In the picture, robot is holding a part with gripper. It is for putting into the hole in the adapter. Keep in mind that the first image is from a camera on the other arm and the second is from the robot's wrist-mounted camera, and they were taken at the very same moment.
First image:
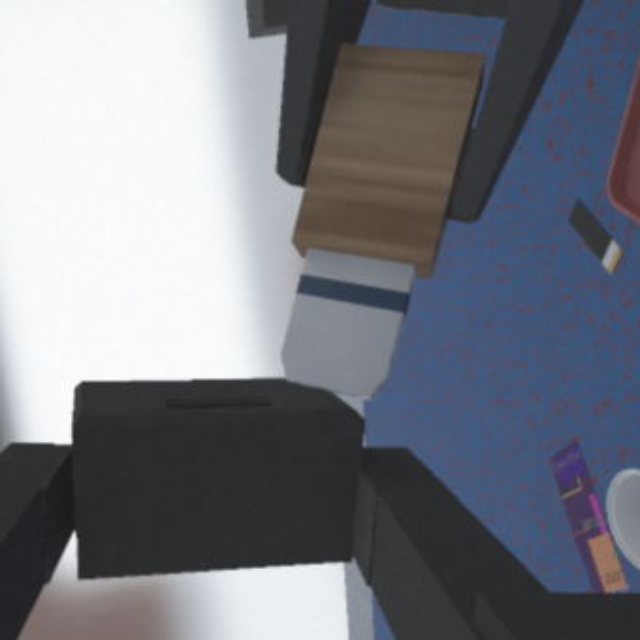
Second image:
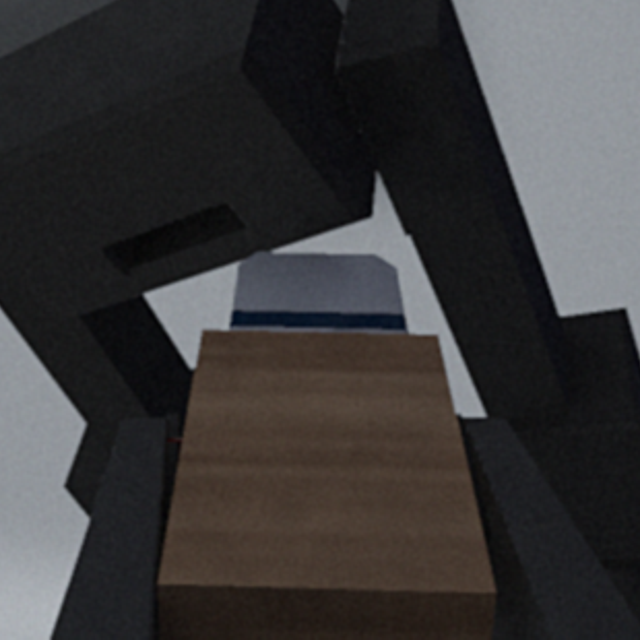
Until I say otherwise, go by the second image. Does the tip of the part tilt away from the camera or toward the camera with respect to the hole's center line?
away
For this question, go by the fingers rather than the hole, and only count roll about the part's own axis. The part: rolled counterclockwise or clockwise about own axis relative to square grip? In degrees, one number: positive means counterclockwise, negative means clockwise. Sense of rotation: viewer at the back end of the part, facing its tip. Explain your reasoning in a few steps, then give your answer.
Across its tip, its midline runs from [255, 265] to [377, 267]
Square in the fingers, that would run from [255, 264] to [377, 269]
So it's rolled about 2° counterclockwise
Answer: 2
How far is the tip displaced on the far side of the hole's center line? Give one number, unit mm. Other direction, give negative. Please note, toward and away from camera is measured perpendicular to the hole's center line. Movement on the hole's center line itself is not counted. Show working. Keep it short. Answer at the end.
The second image: tip at [316, 266], hole at [175, 241]
The first image: tip at [328, 389], hole at [223, 402]
Let g be the gap along the axis, d the offset away from the second image's camera, and s the offset to the right in the second image
s ≈ 19.6 mm
In the second image it looks -1.8 mm out along the axis: 0.74 g + 0.67 d - 0.06 s = -1.8
In the first image it looks 3.0 mm out along the axis: 0.97 g - 0.22 d - 0.13 s = 3.0
Solving: g = 4.4 mm, d = -5.8 mm
Answer: -5.8
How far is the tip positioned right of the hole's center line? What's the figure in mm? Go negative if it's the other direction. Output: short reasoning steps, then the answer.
Tip at [316, 266], hole at [175, 241]
Gap along the axis ≈ 4.4 mm
Pushed straight in, it lands at [319, 242]
Its miss has a component of 141.8 px right
Scale that way ≈ 7.24 px/mm
Offset = 141.8 / 7.24 = 19.6 mm
Answer: 19.6
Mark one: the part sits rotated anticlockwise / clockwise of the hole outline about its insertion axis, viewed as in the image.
clockwise
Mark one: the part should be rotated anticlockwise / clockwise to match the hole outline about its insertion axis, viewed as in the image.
anticlockwise
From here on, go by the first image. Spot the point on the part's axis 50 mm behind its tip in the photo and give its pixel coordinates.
[395, 129]
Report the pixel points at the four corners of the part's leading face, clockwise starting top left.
[285, 379], [369, 398], [371, 400], [289, 382]
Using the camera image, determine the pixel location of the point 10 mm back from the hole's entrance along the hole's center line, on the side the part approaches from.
[224, 352]
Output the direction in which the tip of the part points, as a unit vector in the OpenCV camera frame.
[-0.25, 0.97, 0.04]
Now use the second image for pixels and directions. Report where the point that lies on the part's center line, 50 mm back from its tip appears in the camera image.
[322, 529]
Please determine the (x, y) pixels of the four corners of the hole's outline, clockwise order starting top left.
[105, 250], [225, 206], [247, 232], [128, 273]
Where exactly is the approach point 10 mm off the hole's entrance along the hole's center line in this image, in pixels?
[159, 295]
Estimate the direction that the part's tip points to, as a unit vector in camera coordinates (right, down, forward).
[0.03, -0.36, 0.93]
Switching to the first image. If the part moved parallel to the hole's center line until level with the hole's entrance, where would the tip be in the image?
[326, 412]
